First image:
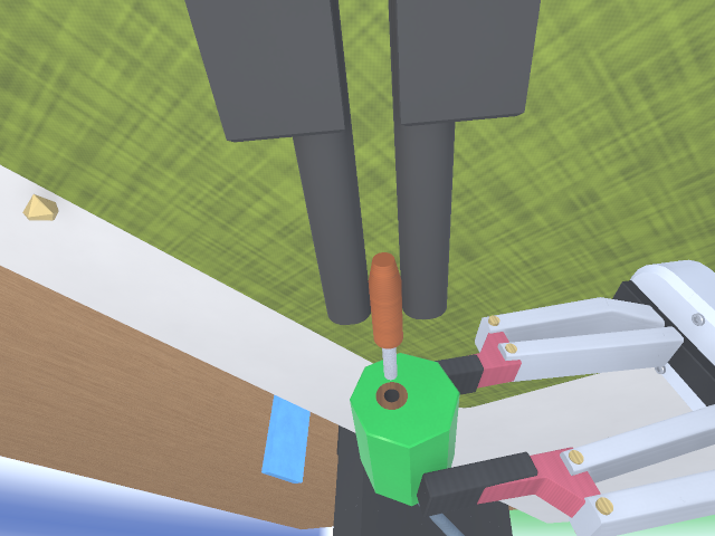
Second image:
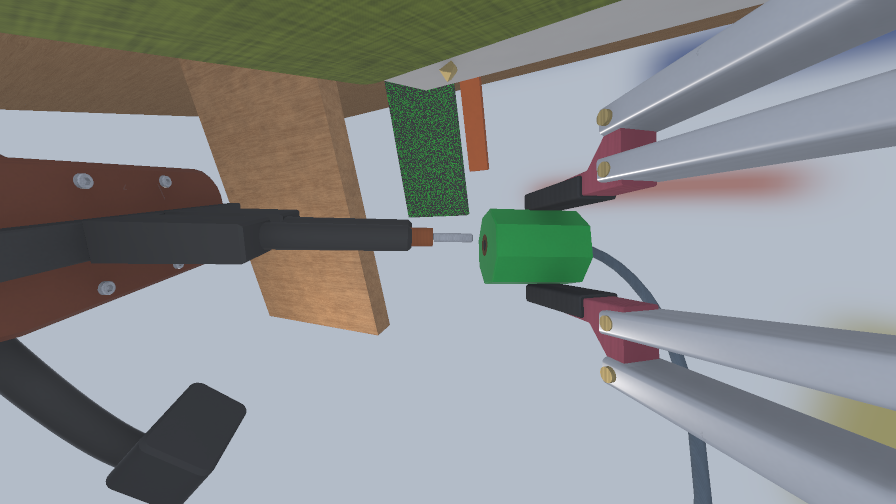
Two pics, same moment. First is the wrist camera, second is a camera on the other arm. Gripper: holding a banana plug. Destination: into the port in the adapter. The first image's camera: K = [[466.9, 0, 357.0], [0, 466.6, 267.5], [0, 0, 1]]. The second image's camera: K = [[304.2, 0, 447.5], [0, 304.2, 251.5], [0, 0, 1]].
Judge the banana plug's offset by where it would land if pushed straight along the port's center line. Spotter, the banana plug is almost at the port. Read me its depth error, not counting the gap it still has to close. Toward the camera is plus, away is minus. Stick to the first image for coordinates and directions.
-3.3 mm
